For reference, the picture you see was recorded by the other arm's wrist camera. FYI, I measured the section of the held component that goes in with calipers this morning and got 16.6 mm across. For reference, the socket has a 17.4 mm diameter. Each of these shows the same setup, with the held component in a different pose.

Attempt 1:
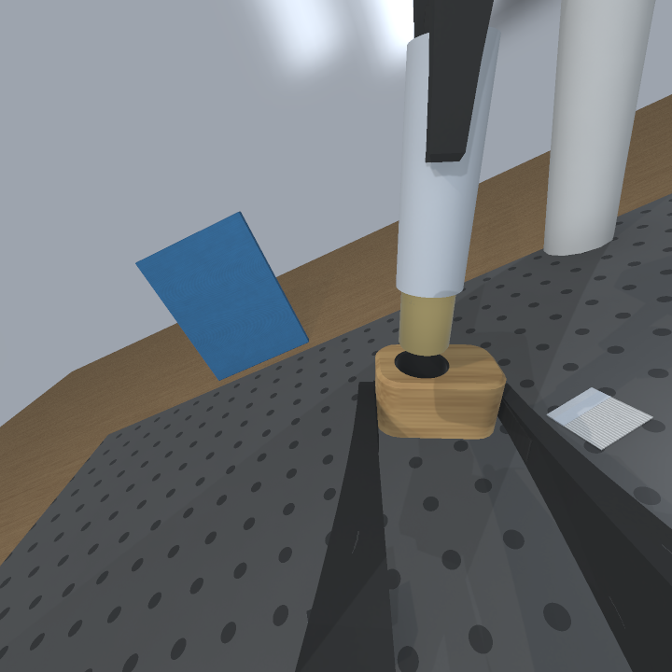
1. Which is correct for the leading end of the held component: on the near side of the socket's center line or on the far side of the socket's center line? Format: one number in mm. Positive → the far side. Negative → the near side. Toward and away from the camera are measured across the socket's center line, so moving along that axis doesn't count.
0.4

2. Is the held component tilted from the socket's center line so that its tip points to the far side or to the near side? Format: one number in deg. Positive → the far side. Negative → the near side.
0
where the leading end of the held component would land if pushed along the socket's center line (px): [421, 362]

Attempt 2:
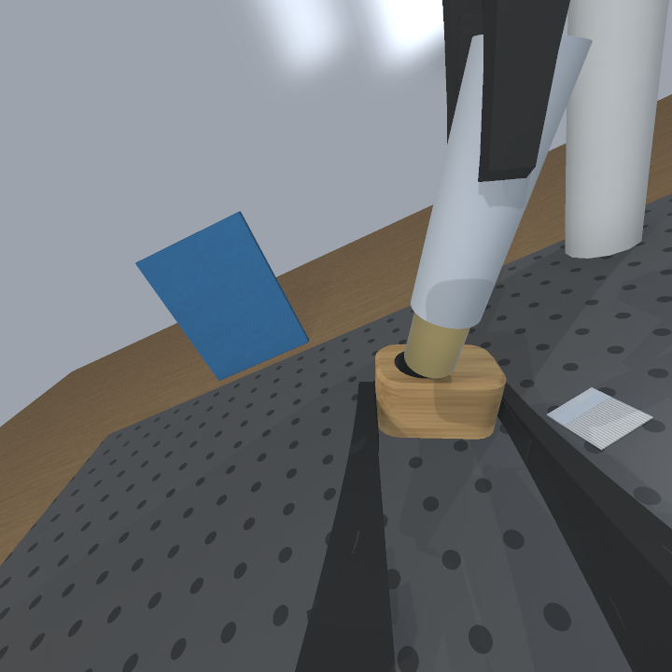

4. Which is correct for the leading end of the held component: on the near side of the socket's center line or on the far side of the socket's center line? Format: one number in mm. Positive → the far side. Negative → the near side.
-5.2

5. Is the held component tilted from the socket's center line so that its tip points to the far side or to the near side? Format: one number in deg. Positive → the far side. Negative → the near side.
8
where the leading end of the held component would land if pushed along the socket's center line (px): [427, 371]

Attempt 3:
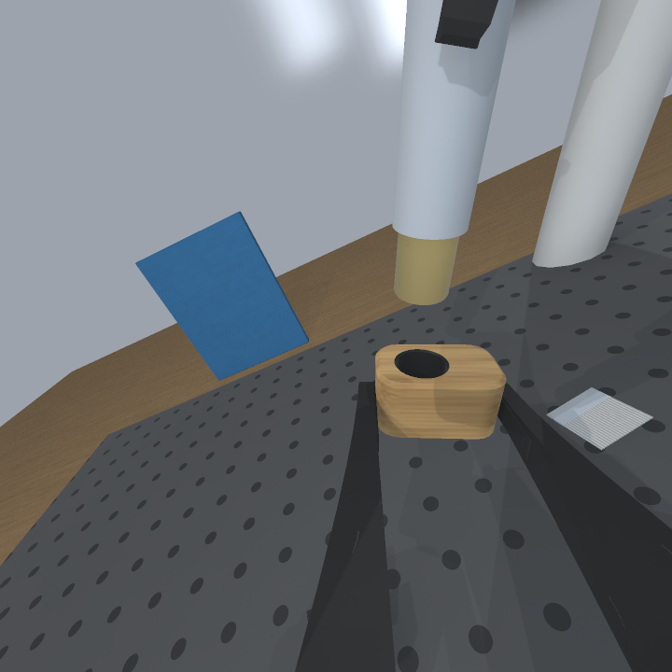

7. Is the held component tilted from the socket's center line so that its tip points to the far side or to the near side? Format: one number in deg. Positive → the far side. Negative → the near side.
9
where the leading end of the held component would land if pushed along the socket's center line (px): [414, 362]

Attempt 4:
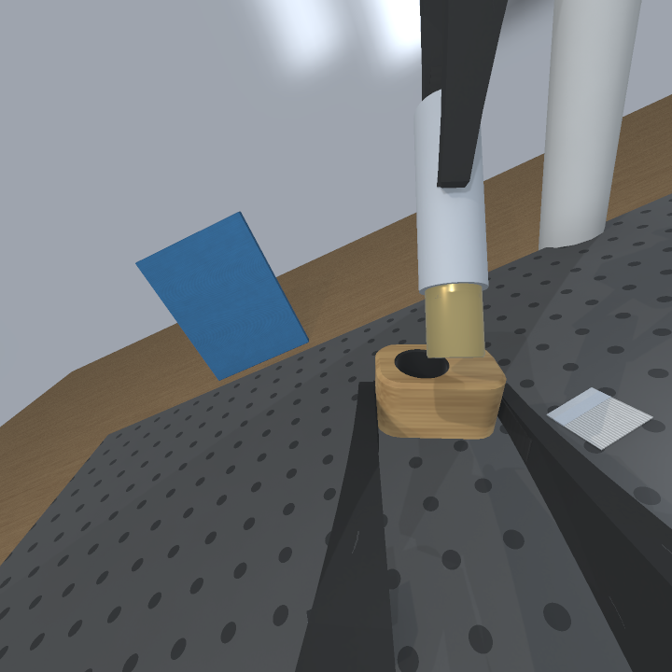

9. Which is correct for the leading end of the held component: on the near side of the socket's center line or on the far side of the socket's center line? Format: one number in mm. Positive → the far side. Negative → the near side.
-9.9

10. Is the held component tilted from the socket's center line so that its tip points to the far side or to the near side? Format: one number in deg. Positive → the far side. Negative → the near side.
-32
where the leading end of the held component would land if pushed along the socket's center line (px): [451, 383]

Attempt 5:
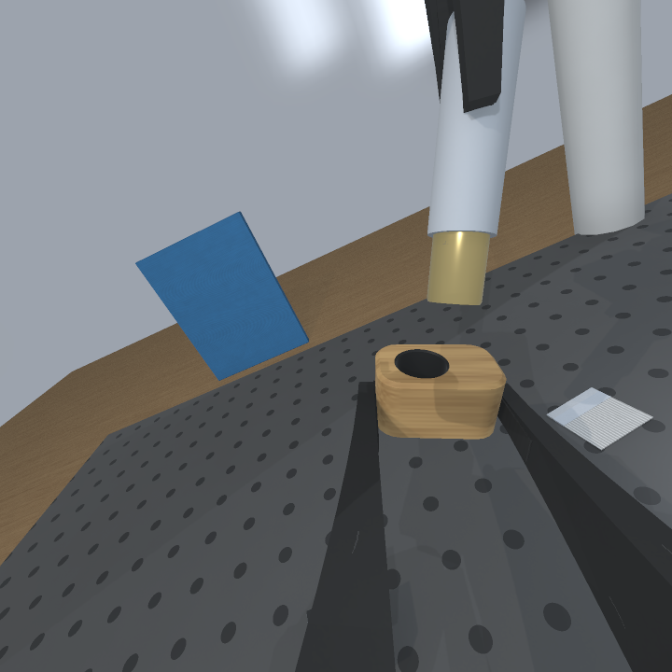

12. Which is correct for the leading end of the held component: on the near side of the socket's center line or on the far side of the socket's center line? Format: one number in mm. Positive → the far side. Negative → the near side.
3.0

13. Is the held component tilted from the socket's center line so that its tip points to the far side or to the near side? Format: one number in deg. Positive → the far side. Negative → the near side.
-20
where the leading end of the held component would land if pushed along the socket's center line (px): [445, 361]
